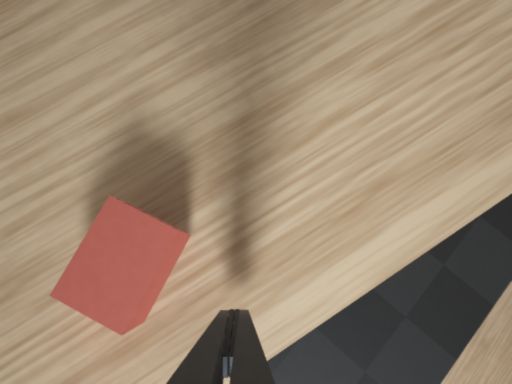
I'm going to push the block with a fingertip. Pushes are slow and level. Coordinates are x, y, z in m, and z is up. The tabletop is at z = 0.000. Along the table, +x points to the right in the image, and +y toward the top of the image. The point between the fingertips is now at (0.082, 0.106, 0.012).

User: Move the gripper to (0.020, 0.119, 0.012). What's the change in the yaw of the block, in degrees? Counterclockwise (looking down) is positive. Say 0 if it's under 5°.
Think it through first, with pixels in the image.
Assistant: The push goes from (234, 317) to (111, 290).
In the image, it goes mostly left.
The center of mass is at (127, 262).
The push's line passes below the center of mass.
Pushing left, below the center of mass, turns it clockwise.
Answer: -44
